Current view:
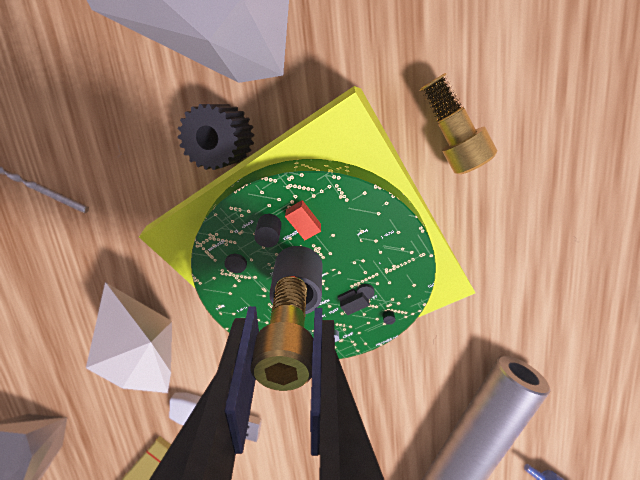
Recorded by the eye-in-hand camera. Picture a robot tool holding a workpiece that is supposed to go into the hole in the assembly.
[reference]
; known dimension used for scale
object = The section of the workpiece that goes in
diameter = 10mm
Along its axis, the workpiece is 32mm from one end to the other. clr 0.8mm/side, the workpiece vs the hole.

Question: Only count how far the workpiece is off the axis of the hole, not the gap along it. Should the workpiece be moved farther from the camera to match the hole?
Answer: Yes
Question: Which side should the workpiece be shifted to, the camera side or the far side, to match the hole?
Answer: The far side, 5.1 mm.
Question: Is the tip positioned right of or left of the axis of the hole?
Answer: Left
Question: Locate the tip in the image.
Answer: (291, 287)
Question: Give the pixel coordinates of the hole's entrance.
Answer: (295, 296)
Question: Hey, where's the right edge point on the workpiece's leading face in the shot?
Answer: (306, 289)
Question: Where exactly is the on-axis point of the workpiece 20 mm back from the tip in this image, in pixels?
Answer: (285, 336)
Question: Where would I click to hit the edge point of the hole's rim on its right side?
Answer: (313, 298)
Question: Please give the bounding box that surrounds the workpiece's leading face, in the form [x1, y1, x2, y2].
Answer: [276, 275, 306, 298]
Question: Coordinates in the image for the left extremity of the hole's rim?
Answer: (277, 294)
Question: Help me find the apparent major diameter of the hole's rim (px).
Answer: 36
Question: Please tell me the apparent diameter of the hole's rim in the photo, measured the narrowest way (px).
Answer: 26
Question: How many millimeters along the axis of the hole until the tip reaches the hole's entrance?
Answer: 1.6 mm
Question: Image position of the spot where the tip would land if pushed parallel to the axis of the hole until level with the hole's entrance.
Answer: (291, 284)
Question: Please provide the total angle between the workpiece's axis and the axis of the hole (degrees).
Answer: 0
